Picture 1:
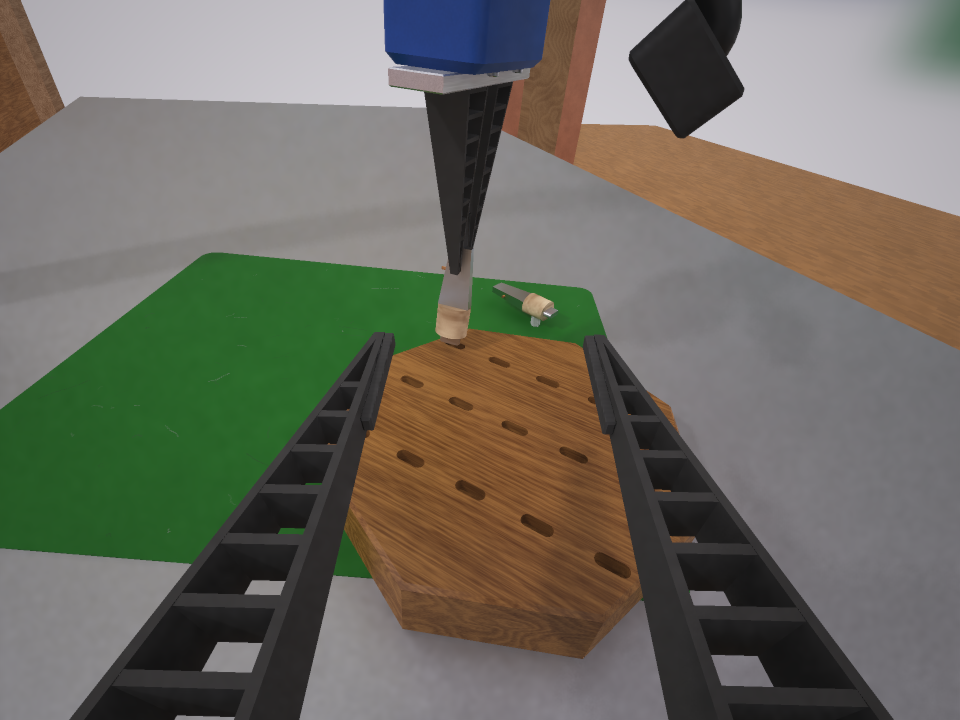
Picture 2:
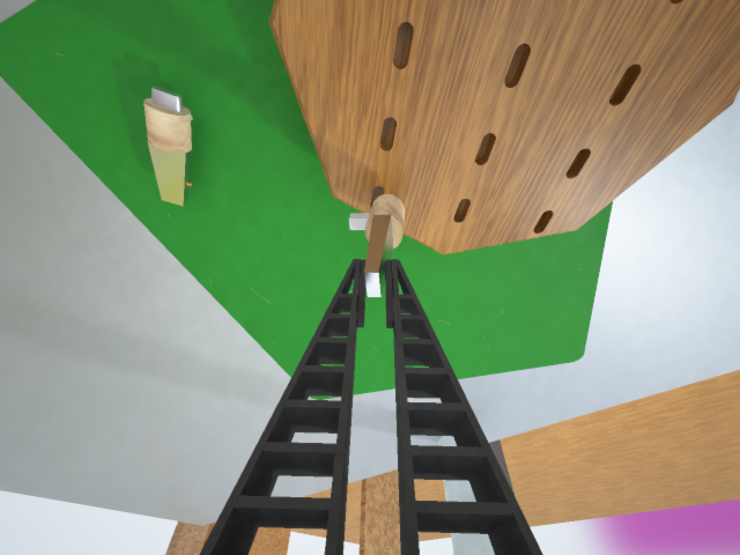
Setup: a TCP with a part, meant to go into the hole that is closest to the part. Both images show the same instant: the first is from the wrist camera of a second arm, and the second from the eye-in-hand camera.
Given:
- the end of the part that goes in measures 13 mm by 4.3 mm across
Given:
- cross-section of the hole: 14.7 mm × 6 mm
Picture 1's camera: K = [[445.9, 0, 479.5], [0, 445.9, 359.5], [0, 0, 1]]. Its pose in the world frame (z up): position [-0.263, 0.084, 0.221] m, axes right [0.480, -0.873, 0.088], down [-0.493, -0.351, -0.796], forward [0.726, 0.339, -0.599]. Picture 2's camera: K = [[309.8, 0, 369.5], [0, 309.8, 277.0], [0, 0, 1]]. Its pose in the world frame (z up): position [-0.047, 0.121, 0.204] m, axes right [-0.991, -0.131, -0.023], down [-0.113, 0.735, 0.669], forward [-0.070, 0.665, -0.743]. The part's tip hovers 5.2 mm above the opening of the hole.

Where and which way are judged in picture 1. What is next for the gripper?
Tilt the part's rear end 4 degrees to the left and 6 degrees toward the viewer, pivoting on its tip. Turn it 14 degrees clockwise, as seen from its rear end. Move the part 3 mm to the right and 6 mm away from the viewer. Then slide it straight in.

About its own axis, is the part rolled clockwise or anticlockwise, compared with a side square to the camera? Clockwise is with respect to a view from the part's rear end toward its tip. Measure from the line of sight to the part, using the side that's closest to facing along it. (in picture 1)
clockwise

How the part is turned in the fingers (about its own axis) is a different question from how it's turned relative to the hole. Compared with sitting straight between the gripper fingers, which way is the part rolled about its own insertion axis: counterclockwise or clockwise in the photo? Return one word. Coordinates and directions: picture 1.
counterclockwise
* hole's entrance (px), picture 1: (454, 344)
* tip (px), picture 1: (449, 342)
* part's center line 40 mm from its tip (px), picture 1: (457, 282)
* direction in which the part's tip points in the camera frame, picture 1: [-0.15, 0.85, 0.50]
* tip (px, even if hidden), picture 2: (389, 205)
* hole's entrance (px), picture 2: (377, 199)
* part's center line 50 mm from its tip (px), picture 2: (376, 266)
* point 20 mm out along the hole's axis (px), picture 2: (376, 219)
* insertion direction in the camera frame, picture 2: [0.02, -0.67, 0.74]
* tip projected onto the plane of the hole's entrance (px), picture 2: (389, 200)
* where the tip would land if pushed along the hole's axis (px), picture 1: (449, 348)

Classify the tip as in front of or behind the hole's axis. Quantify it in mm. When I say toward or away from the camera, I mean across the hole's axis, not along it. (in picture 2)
behind, 1 mm

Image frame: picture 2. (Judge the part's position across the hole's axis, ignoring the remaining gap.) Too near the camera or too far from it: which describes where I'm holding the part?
Too far from it.
